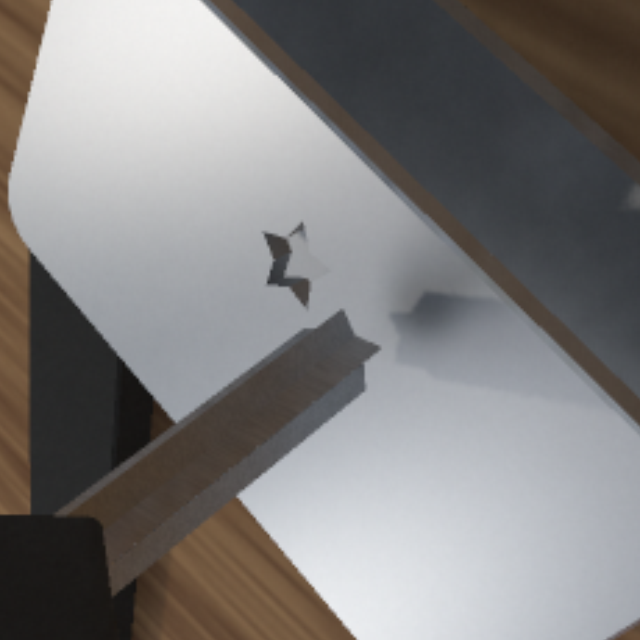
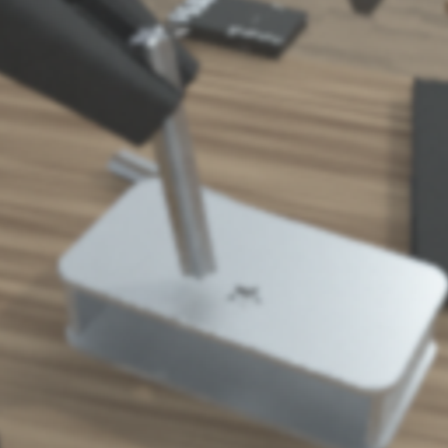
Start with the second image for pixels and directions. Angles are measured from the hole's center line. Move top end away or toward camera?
toward

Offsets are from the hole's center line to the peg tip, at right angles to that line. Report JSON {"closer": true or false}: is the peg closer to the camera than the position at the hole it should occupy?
{"closer": false}

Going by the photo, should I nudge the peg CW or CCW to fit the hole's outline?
Nudge it 13.3° CW.

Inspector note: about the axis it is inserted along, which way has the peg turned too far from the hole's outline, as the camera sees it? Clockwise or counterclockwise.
counterclockwise

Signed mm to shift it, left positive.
-11.0 mm

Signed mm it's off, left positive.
11.0 mm

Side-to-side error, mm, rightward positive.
-11.0 mm

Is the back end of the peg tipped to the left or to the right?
left

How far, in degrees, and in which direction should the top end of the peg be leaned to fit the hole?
8.5° to the right
